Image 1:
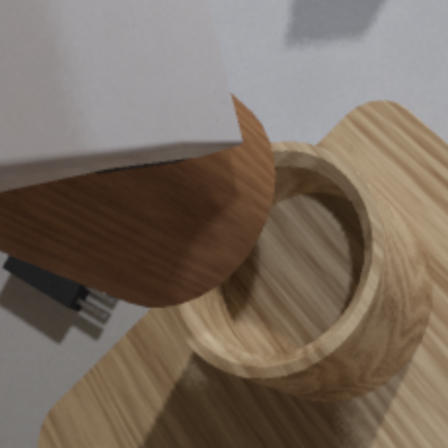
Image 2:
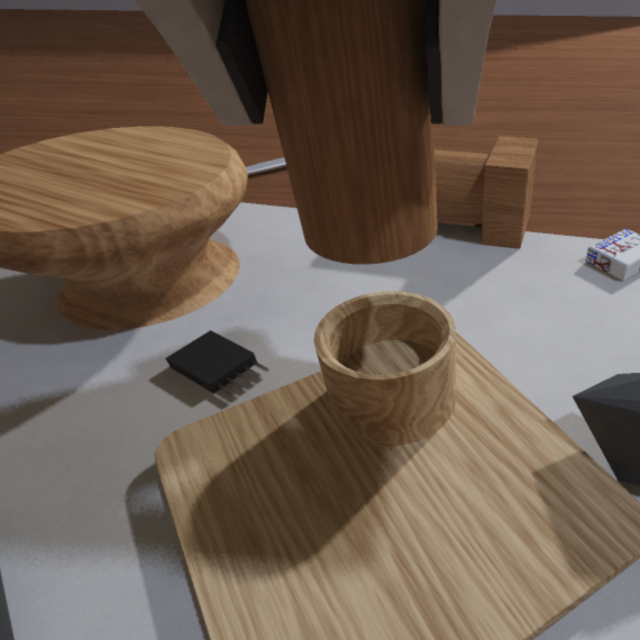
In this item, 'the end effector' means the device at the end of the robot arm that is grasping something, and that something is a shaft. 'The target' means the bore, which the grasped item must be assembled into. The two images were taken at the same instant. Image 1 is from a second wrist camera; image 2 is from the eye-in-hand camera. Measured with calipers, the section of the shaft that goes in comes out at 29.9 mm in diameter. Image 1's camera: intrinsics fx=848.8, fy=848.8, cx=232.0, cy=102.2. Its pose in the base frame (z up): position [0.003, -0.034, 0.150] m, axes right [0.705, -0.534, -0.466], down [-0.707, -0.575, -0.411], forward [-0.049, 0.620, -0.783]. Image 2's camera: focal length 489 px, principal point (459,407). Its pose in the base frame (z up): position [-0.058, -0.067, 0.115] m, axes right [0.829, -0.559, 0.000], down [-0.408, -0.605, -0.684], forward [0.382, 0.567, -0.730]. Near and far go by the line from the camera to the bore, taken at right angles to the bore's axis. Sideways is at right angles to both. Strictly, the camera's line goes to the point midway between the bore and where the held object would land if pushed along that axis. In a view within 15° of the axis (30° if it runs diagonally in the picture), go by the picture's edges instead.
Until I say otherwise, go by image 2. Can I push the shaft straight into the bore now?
Yes. It's lined up and straight, so slide it straight in.
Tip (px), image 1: (171,193)
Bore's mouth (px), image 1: (267,253)
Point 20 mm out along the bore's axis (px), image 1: (205,213)
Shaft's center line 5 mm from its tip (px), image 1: (151,180)
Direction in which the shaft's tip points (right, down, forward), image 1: [0.47, 0.41, 0.78]
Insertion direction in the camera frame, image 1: [0.47, 0.41, 0.78]
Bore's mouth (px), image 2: (385,330)
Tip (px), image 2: (371,229)
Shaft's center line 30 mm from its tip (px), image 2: (349,73)
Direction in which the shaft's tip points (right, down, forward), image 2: [0.00, 0.68, 0.73]
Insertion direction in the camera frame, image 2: [0.00, 0.68, 0.73]
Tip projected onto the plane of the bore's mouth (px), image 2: (385,330)
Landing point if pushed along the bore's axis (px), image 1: (267,253)
